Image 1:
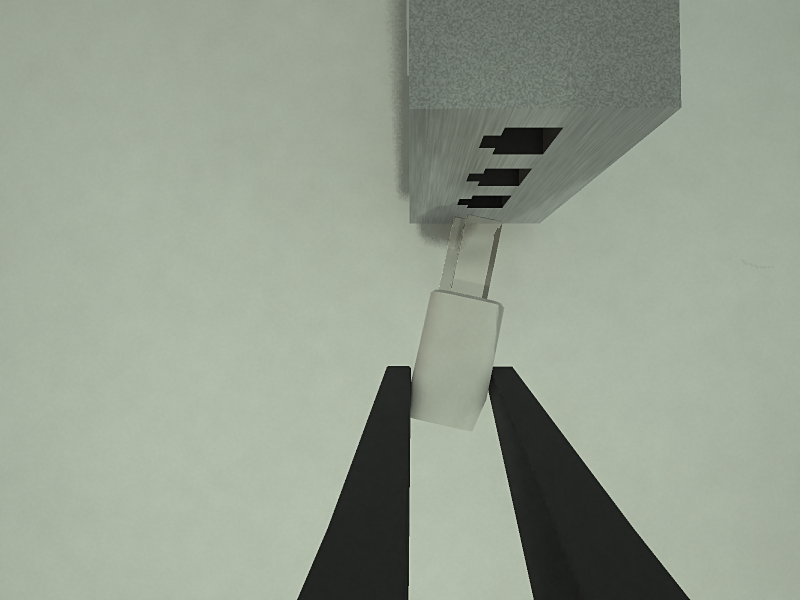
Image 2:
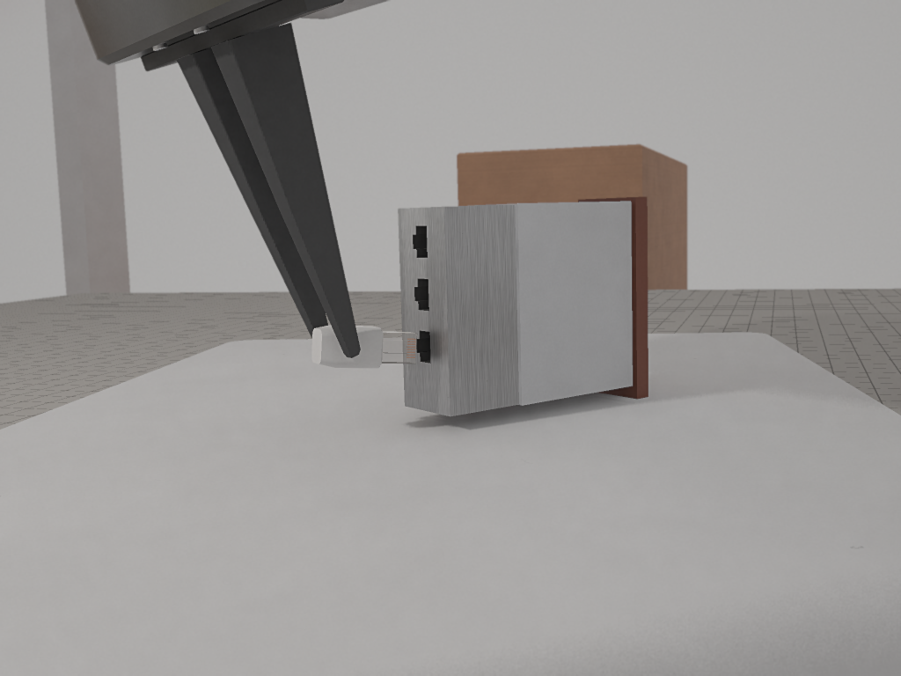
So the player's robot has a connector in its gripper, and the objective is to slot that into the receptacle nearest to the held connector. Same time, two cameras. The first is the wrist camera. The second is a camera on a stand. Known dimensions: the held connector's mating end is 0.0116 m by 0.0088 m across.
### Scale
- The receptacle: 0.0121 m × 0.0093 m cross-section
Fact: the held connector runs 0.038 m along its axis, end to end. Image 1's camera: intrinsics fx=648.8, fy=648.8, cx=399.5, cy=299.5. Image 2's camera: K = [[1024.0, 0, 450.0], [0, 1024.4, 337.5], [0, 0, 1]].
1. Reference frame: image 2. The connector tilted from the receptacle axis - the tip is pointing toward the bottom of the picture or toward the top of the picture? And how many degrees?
down, 7°
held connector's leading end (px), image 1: (481, 225)
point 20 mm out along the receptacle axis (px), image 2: (381, 352)
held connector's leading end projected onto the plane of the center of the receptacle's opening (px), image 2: (423, 346)
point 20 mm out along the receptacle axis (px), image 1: (488, 306)

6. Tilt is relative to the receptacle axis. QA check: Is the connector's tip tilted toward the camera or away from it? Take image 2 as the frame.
The tip is tilted 11° toward the camera.

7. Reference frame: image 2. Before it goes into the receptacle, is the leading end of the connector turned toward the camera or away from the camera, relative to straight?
toward

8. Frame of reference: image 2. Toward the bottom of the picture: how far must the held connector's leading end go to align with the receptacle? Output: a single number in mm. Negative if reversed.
0.2
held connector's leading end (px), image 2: (413, 347)
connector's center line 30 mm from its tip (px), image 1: (449, 379)
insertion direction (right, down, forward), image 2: [0.80, -0.09, 0.60]
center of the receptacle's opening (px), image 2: (424, 346)

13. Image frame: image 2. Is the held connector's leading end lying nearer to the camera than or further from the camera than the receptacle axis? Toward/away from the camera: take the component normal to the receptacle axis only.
further

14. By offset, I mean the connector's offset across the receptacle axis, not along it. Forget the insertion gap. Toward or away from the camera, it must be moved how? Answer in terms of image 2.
Toward the camera
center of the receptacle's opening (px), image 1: (488, 202)
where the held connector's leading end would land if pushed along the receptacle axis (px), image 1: (481, 202)
